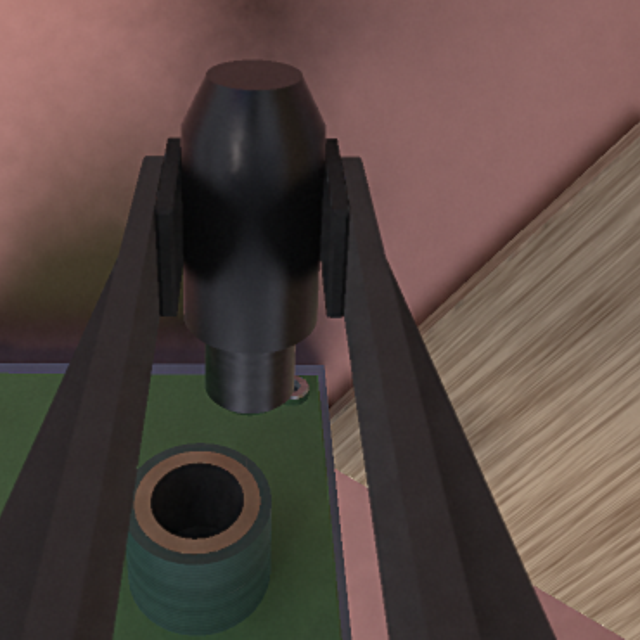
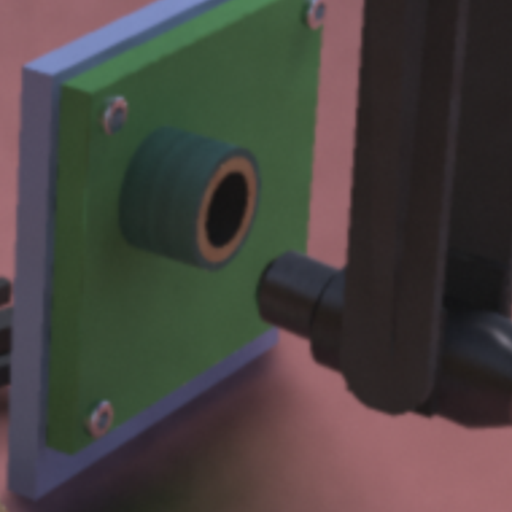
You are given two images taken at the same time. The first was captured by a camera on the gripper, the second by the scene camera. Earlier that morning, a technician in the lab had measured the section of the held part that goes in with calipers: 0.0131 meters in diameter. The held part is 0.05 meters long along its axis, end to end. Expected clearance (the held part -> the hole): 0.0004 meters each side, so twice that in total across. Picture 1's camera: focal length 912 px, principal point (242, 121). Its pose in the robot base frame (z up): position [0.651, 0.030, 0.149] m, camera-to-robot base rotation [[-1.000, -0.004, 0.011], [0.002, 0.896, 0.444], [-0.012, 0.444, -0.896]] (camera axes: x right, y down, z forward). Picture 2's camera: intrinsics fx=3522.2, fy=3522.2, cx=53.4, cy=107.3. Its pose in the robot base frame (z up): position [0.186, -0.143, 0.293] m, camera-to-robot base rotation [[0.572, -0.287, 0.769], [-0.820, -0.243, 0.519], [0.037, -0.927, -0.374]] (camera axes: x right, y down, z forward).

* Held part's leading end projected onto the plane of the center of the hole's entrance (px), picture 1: (249, 463)
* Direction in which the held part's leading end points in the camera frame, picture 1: [-0.01, 0.93, 0.36]
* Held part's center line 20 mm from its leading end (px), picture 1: (251, 276)
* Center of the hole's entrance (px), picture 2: (226, 209)
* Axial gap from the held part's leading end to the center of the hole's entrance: 14 mm
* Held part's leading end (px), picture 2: (270, 282)
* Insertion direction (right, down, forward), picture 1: [0.00, 0.90, 0.44]
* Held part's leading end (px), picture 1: (249, 395)

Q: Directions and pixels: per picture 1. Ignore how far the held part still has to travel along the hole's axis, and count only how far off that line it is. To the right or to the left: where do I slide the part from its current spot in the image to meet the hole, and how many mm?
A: To the left, 8 mm

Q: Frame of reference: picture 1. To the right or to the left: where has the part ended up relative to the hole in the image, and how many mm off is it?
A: To the right, 8 mm
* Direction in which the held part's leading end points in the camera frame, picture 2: [-0.81, -0.33, 0.49]
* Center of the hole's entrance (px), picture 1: (197, 499)
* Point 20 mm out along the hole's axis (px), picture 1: (193, 396)

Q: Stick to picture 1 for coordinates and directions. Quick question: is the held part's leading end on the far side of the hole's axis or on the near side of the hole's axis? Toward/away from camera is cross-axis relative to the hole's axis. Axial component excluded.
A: Far side

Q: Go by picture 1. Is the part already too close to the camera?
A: No
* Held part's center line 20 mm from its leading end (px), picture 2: (371, 325)

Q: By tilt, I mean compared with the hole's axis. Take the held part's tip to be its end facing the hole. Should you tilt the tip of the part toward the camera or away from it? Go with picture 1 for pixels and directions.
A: away

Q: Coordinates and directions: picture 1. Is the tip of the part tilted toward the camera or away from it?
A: toward
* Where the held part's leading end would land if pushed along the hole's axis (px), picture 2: (200, 260)
